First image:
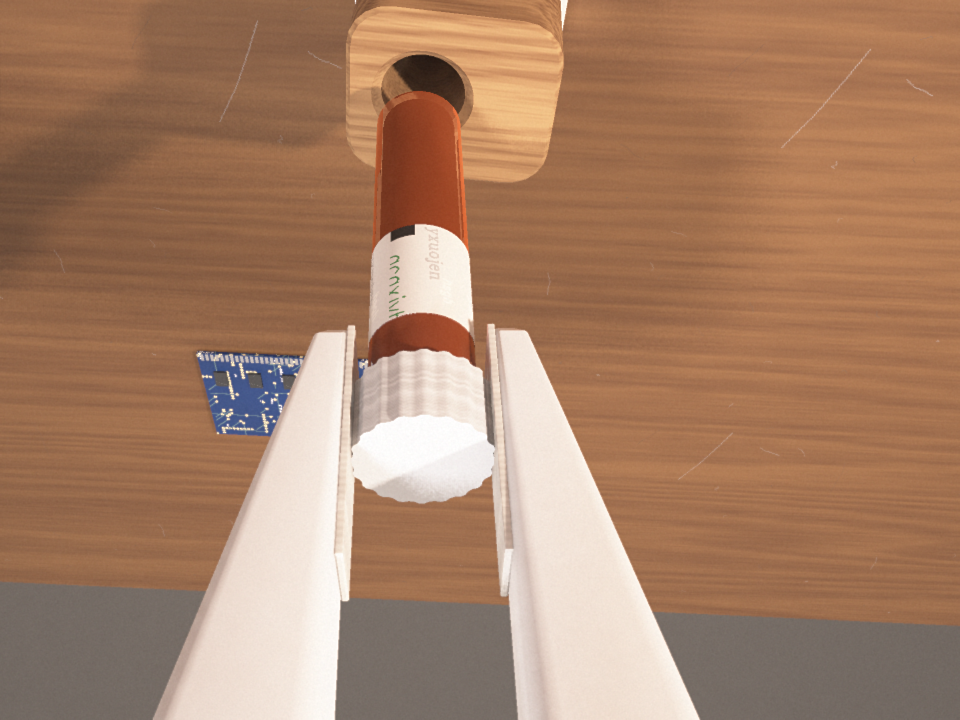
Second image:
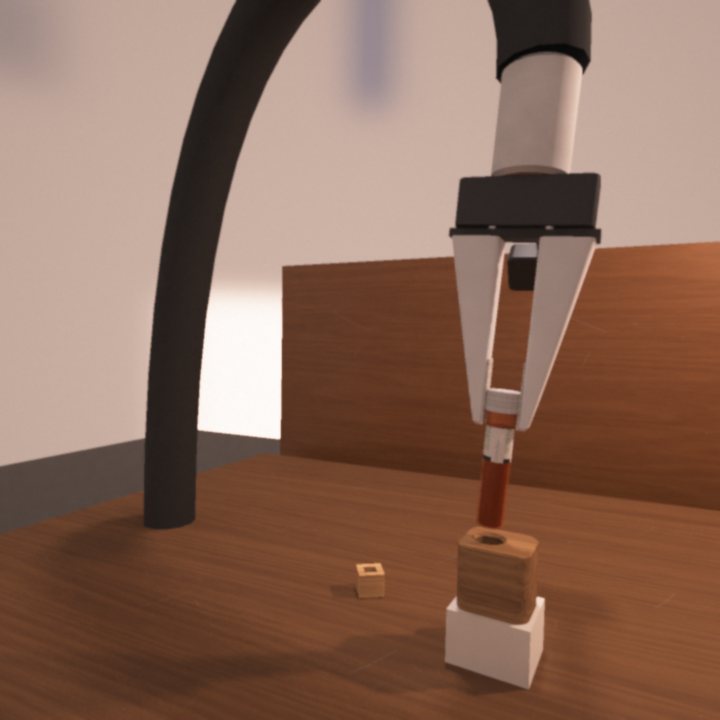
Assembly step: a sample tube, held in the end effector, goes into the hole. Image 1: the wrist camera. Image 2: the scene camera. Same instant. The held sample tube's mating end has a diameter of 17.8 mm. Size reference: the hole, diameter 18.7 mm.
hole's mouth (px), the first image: x=422, y=97
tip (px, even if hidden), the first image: x=418, y=125
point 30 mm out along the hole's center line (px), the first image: x=411, y=179
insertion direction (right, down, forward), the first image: [0.03, -0.73, 0.68]
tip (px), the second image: x=489, y=524
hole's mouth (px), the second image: x=489, y=538
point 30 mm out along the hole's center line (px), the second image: x=490, y=493
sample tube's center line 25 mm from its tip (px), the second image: x=493, y=488
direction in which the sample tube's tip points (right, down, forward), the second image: [-0.09, 0.99, 0.08]
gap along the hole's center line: 9.3 mm
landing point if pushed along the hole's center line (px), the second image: x=488, y=538
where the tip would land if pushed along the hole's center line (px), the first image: x=422, y=101
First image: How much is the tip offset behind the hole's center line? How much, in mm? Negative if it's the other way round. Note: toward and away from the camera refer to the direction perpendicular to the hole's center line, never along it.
0.9
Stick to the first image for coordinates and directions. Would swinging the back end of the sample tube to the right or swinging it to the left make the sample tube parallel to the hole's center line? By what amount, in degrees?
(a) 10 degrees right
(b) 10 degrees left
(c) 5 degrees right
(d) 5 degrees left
d
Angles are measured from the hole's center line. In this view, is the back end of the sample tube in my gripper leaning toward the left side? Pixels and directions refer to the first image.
No
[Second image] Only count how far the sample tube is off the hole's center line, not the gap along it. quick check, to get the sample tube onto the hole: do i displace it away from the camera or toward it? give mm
away from the camera, 0.9 mm
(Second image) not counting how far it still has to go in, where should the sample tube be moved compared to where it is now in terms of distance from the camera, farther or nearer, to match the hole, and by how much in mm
farther, 0.9 mm
